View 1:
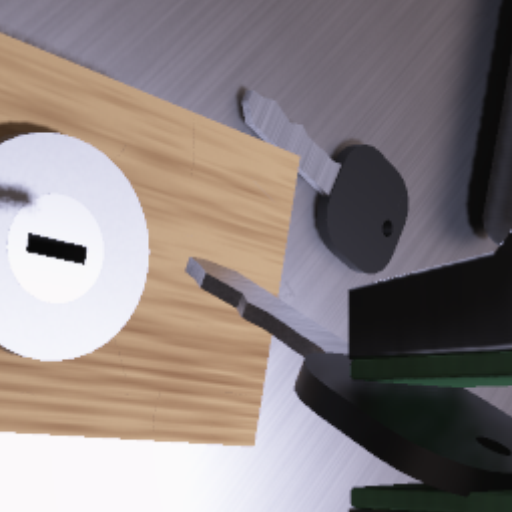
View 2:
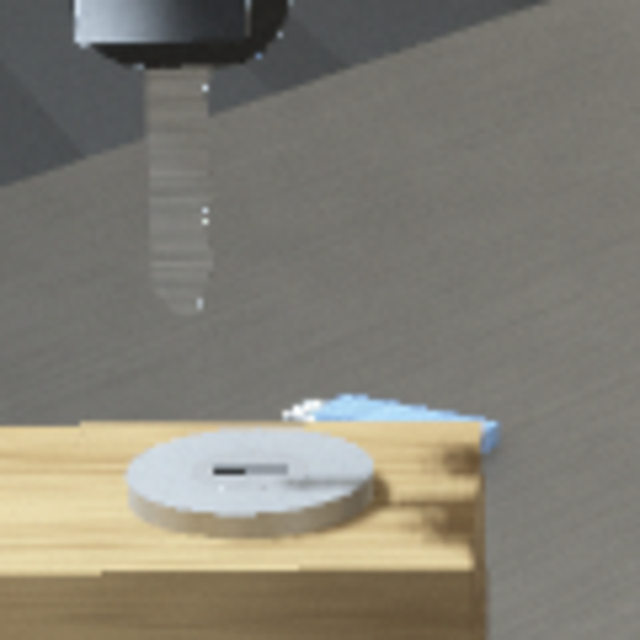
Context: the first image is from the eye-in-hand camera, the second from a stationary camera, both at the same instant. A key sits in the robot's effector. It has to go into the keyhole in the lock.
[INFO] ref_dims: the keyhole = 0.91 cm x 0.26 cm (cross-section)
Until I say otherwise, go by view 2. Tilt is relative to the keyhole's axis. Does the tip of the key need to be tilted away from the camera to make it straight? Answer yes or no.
yes

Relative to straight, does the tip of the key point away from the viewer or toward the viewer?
toward

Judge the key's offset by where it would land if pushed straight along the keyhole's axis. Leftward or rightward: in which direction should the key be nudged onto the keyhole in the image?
Rightward
